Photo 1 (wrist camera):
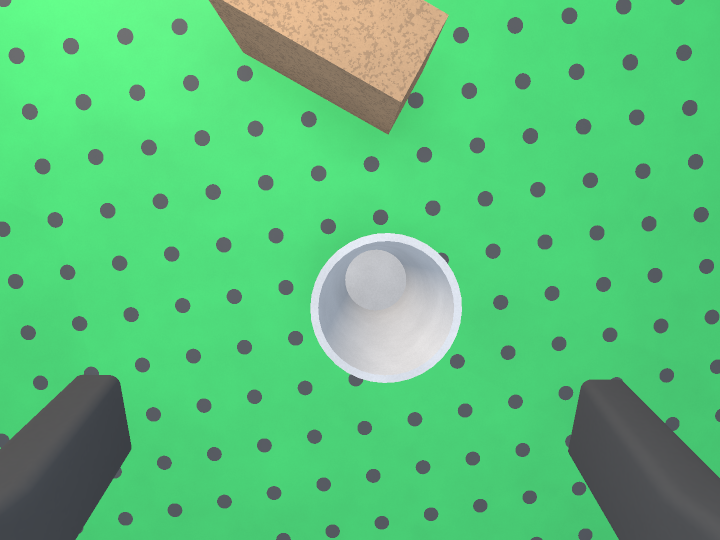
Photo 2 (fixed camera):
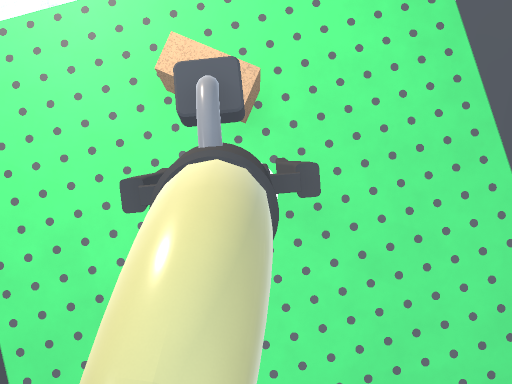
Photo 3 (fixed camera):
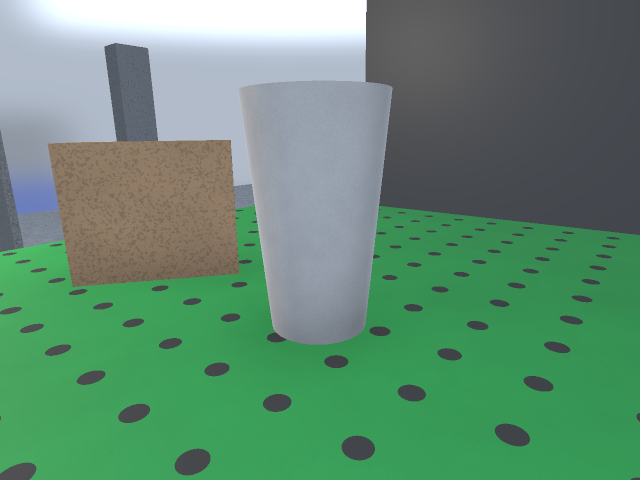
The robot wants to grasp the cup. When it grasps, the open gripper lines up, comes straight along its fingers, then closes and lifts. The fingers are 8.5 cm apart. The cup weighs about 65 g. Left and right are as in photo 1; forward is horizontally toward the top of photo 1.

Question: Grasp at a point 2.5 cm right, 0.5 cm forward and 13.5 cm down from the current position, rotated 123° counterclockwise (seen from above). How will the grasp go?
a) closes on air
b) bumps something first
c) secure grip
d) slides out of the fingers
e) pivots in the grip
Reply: c
